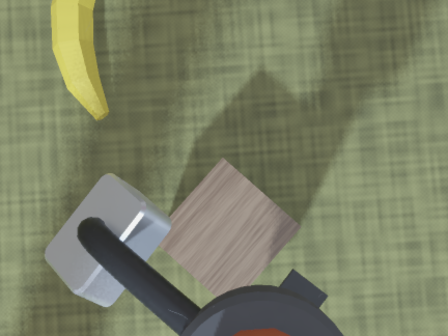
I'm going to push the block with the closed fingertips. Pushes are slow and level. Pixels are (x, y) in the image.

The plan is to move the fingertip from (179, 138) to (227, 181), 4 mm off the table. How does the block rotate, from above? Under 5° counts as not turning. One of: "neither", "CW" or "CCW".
CW
